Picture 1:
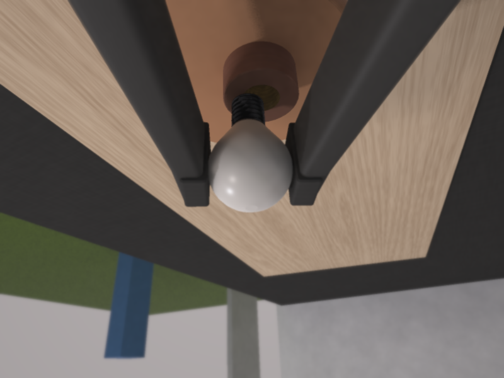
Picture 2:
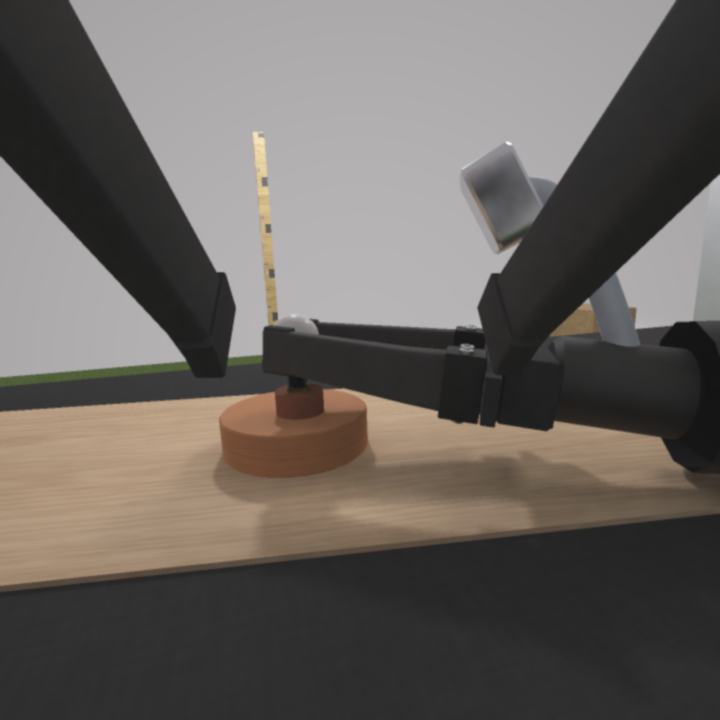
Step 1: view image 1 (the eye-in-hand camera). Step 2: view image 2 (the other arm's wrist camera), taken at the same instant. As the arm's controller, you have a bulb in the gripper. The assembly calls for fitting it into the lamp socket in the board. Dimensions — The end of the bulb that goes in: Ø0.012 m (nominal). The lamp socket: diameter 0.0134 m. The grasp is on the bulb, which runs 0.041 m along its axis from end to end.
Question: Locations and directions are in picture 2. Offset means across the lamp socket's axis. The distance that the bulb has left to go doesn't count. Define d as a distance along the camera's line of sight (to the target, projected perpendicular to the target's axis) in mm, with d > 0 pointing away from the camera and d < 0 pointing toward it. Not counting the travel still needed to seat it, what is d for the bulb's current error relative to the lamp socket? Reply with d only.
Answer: 5
